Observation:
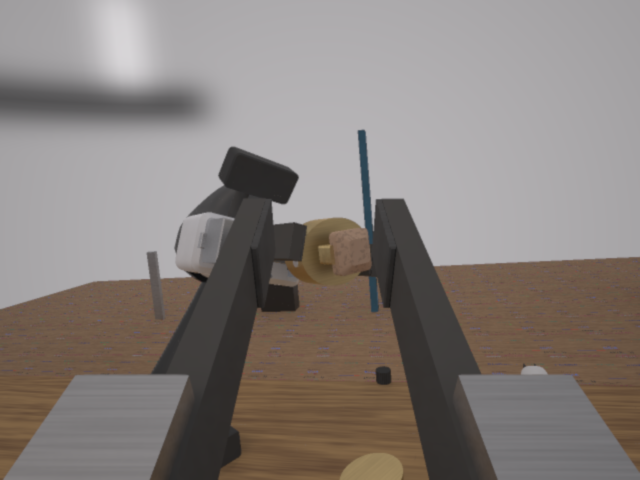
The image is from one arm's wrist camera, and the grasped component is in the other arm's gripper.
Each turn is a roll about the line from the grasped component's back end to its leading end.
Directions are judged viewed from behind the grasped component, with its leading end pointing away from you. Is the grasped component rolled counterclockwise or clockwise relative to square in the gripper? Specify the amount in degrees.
Clockwise, 19°

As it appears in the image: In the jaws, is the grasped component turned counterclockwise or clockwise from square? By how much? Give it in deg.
Counterclockwise, 19°

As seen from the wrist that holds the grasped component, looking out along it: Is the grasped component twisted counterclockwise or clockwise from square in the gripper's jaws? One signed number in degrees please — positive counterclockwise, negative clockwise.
-19
